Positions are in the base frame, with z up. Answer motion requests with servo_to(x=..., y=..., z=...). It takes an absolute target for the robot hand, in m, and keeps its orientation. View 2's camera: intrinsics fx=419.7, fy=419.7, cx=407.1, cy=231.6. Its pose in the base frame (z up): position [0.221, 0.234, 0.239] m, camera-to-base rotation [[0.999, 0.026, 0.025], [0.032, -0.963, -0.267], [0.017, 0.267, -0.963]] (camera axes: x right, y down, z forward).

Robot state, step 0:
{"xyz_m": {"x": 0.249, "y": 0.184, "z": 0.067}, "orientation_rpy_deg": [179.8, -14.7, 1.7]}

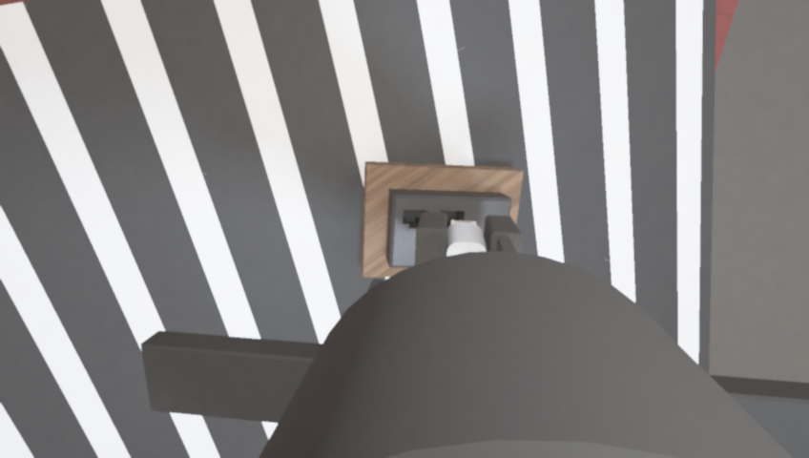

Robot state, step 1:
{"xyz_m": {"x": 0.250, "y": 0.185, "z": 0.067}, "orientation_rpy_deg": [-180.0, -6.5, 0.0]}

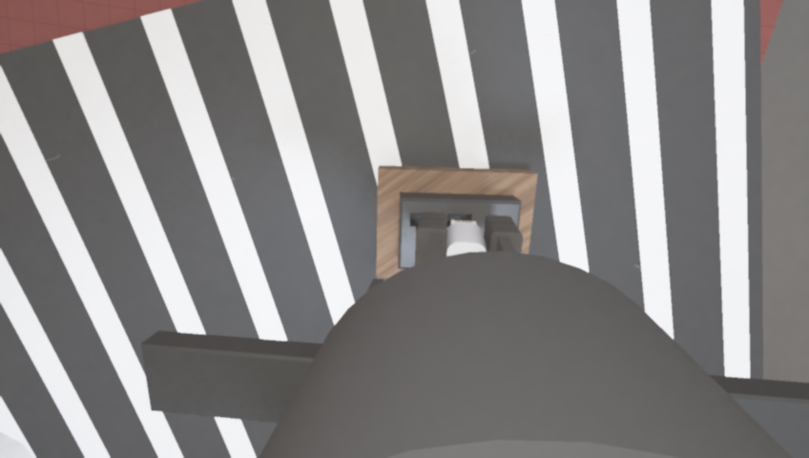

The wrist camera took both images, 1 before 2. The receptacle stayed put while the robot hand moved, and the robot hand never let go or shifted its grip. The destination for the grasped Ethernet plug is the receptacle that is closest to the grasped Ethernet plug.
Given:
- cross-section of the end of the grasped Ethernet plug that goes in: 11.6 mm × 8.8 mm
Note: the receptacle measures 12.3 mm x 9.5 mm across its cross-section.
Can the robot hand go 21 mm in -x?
servo_to(x=0.229, y=0.185, z=0.067)

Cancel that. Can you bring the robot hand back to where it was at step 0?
servo_to(x=0.249, y=0.184, z=0.067)

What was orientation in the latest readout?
[-180.0, -6.5, 0.0]
